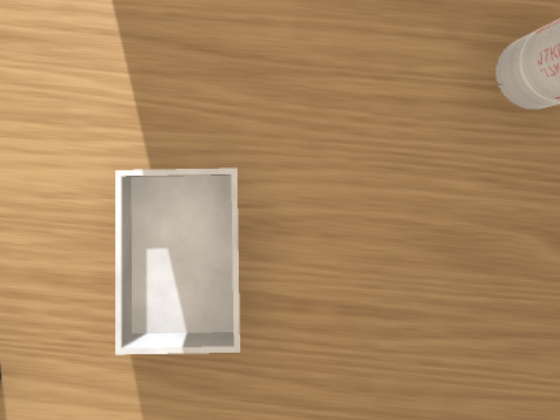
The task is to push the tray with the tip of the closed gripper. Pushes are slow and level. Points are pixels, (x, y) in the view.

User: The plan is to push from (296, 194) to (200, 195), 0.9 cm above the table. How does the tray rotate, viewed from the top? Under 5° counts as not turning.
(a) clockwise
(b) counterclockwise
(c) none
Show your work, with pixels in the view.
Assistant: In the view, it goes mostly left.
The center of mass is at (180, 255).
The push's line passes above the center of mass.
Pushing left, above the center of mass, turns it counterclockwise.
Answer: b
